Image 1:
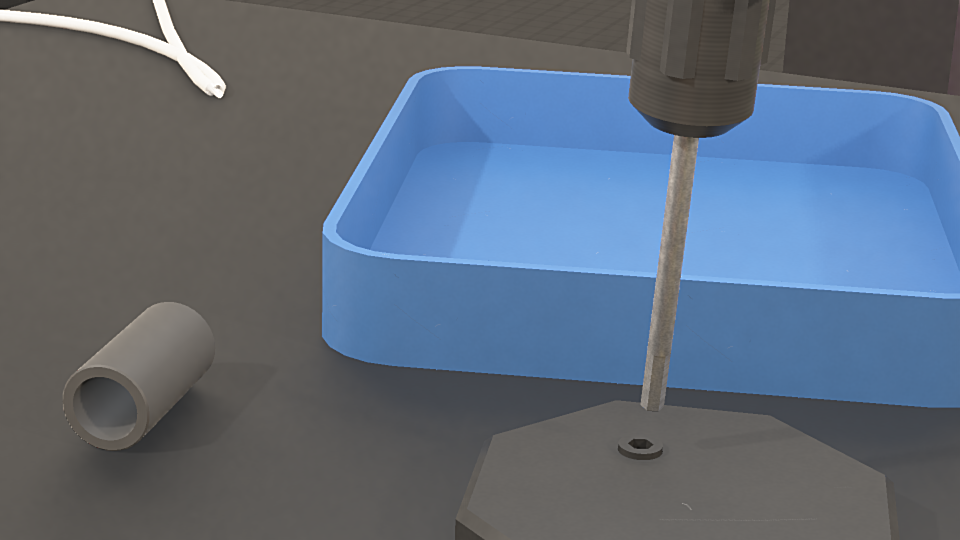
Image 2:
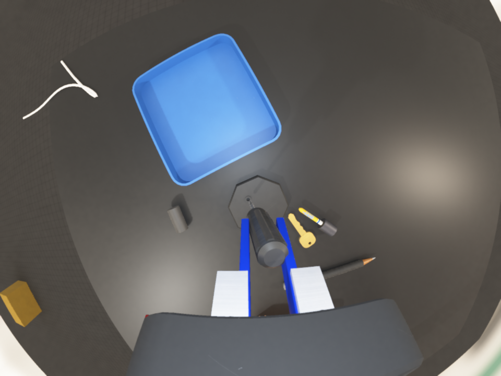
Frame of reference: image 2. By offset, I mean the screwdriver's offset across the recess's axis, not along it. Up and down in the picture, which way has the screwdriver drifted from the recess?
Down

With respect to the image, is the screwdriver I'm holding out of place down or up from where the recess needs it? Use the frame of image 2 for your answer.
down

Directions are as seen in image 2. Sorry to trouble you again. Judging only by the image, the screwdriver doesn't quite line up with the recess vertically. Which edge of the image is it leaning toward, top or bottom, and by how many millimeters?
Bottom, 0.8 mm

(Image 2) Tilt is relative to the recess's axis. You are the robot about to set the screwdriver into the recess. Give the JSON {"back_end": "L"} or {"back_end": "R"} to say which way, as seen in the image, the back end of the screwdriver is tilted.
{"back_end": "R"}

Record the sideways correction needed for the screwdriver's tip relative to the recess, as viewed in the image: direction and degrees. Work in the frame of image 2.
Right, 5°

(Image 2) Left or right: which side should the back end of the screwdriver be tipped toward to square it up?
Left

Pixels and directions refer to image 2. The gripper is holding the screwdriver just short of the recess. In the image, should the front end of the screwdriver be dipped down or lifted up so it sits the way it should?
down

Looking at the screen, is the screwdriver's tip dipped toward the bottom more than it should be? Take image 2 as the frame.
No

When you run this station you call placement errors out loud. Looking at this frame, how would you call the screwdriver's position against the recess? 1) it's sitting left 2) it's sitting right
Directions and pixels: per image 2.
2

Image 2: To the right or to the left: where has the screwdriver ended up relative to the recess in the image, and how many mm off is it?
To the right, 1.9 mm

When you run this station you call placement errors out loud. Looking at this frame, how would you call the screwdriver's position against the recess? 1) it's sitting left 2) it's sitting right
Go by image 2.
2
